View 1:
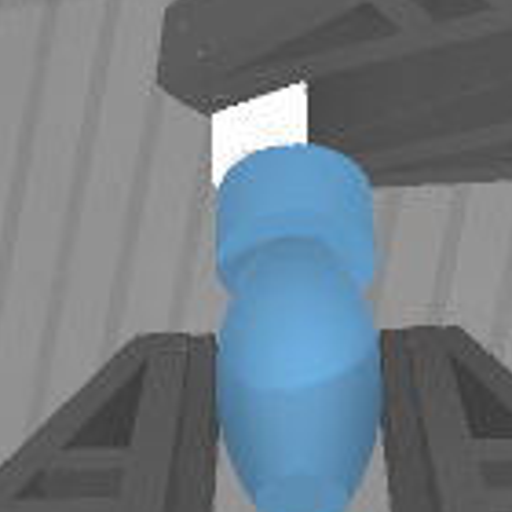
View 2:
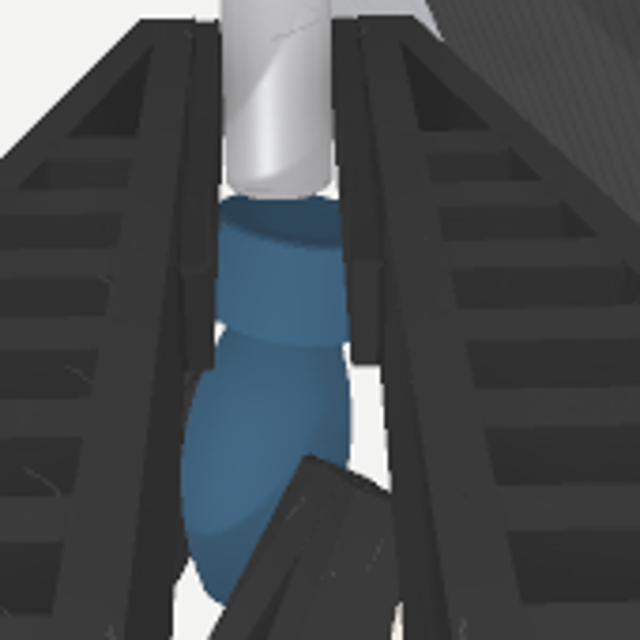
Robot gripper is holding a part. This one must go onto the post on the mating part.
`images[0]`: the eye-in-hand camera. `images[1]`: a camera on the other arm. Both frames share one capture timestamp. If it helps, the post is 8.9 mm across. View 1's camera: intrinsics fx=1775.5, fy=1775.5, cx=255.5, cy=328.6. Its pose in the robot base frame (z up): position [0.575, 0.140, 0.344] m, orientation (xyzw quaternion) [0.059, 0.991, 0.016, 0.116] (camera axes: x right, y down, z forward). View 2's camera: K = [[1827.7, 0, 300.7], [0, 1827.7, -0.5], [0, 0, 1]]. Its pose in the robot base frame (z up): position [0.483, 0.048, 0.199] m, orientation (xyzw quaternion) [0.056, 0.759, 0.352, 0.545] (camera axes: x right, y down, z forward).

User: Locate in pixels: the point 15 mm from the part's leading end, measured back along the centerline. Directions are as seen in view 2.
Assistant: (275, 388)

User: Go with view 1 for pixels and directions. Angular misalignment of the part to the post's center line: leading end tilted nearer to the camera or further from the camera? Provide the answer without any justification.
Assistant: further

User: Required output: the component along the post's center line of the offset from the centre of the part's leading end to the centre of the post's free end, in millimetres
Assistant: 2.4

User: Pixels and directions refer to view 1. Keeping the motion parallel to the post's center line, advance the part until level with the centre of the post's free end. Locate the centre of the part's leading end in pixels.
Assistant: (293, 175)

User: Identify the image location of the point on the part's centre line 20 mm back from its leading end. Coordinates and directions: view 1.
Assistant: (298, 369)

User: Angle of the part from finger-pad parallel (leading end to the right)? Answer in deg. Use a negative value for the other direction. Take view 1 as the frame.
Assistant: 0.0

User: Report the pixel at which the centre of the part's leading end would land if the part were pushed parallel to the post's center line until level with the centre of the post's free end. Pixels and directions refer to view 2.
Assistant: (301, 190)

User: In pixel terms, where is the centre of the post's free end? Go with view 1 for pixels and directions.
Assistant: (259, 176)

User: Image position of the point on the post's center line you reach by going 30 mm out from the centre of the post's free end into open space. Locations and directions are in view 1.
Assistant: (262, 476)

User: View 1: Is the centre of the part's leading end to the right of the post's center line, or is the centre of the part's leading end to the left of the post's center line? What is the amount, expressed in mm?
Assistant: 3.1 mm right

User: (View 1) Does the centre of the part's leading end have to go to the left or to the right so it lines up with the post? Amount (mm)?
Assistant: 3.1 mm left

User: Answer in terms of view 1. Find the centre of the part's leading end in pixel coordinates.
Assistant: (294, 197)

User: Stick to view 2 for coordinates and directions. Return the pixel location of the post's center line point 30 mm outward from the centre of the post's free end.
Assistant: (284, 492)

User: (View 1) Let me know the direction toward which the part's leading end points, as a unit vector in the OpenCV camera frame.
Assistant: [0.00, -0.77, 0.64]

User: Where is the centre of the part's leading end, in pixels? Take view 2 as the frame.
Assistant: (301, 217)

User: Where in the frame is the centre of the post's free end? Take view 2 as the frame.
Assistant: (279, 177)
